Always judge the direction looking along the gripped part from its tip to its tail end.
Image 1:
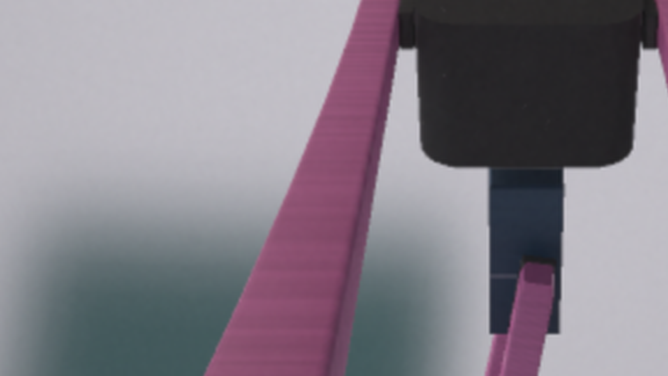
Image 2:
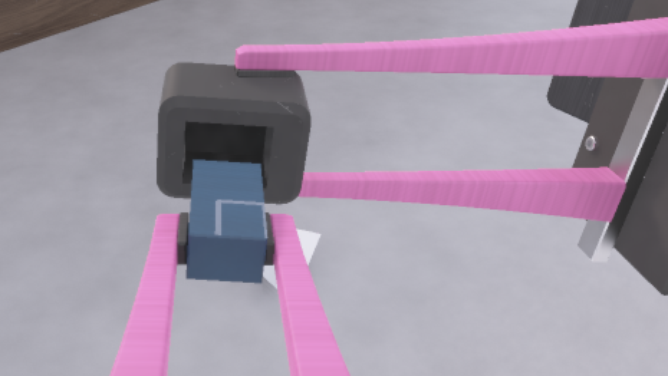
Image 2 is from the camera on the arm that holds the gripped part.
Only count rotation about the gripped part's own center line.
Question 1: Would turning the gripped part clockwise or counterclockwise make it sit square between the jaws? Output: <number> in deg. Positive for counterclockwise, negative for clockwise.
-3.5
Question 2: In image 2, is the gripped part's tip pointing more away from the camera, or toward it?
Away
